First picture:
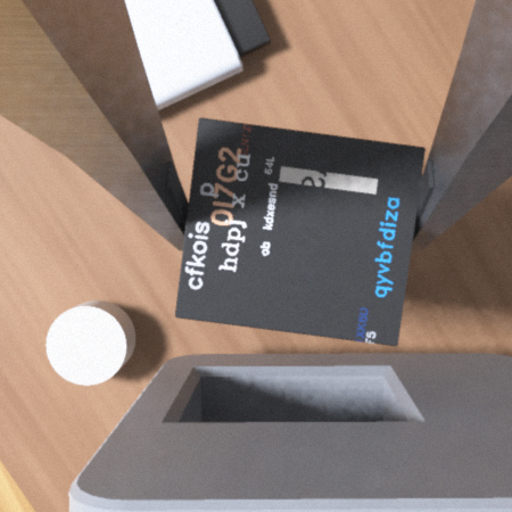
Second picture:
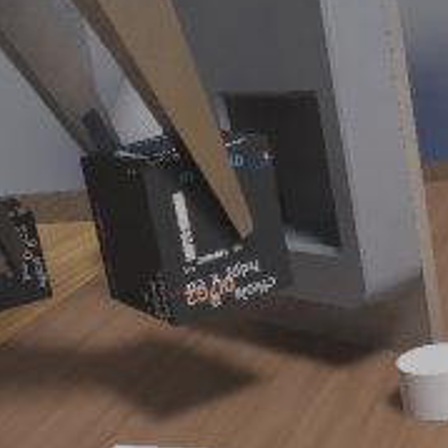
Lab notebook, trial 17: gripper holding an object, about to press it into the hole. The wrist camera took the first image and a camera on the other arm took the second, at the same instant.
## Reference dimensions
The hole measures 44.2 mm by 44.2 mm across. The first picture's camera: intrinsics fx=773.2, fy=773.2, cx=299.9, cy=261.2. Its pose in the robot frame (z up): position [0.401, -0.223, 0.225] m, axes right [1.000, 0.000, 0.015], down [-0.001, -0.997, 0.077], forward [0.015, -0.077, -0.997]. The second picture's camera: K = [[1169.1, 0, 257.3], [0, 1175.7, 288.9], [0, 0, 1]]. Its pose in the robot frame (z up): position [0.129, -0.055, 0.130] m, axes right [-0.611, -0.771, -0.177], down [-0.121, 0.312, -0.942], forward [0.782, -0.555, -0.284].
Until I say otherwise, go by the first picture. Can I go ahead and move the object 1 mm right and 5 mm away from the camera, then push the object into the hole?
No. That move goes the wrong way. Tilt the object's back end 7 degrees left, pivoting on its leading end. Shift the object 1 mm right and 5 mm toward the camera. Then push it straight in.
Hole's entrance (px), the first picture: (292, 390)
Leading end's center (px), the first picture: (288, 316)
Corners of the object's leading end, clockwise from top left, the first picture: (174, 317), (202, 293), (375, 316), (397, 346)
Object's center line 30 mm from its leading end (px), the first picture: (305, 179)
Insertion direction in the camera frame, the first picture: [0.00, 1.00, 0.08]
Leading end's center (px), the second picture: (242, 202)
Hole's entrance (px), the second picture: (276, 172)
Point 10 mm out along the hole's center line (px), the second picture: (250, 181)
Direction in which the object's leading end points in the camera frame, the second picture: [0.84, -0.30, 0.45]
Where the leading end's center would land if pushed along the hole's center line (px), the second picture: (281, 188)
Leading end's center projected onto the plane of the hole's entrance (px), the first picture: (288, 384)
